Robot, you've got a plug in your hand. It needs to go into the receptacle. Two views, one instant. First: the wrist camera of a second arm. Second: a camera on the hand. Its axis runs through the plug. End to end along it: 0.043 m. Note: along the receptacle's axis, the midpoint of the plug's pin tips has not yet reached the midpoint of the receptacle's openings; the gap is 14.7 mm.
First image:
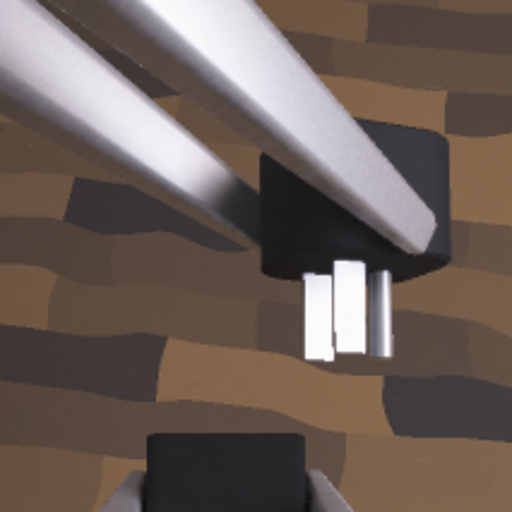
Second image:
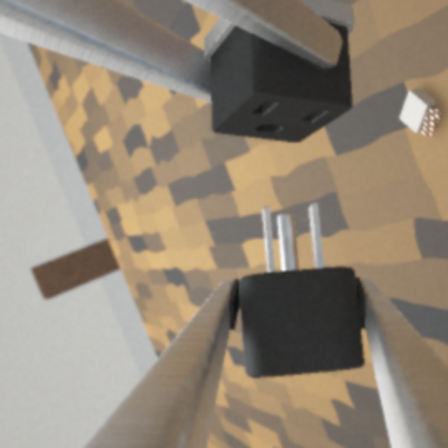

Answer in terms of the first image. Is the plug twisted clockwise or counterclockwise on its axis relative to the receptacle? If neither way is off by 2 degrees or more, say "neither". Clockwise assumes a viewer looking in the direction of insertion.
Counterclockwise
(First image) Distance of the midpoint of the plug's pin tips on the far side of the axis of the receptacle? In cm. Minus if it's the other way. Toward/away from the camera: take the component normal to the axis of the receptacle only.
1.66
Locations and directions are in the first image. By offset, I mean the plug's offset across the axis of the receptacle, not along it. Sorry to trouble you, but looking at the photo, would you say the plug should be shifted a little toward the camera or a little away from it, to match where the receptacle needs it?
toward
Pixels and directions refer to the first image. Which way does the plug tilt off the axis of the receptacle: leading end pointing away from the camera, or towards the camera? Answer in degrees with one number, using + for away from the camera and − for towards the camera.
-3
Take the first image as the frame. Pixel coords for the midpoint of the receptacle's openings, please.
[225, 433]
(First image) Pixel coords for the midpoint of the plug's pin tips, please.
[355, 358]
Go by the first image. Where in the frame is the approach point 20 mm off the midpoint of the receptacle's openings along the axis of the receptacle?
[225, 324]
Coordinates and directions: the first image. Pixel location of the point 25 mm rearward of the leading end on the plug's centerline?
[353, 236]
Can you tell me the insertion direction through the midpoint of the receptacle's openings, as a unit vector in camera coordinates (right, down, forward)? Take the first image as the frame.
[0.00, 1.00, -0.02]
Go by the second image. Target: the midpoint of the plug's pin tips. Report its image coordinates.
[287, 210]
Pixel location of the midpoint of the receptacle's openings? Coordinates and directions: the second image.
[279, 120]
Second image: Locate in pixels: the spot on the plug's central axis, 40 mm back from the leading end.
[301, 358]
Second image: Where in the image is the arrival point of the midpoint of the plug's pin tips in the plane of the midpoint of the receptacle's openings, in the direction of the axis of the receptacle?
[285, 158]
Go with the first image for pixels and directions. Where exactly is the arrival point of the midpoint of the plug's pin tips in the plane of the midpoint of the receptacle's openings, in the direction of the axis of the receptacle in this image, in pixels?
[355, 432]
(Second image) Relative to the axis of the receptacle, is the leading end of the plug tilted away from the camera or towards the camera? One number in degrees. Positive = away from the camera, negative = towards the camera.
-1
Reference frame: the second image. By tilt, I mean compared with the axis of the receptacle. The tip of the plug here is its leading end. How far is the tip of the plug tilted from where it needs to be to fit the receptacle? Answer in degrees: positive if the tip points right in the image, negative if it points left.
-3°
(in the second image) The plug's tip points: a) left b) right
a
